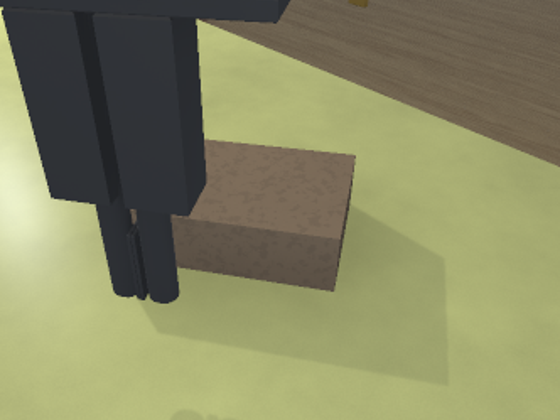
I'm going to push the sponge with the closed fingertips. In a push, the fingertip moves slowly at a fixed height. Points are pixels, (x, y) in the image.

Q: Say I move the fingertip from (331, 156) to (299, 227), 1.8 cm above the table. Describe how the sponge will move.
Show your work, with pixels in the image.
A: In the image, it goes mostly down.
The center of mass is at (236, 205). Projected to the push's height, it's at (236, 200).
The push's line passes right of the center of mass.
Pushing down, right of the center of mass, turns it clockwise.
Answer: It slides, and turns clockwise by about 35° (seen from above).
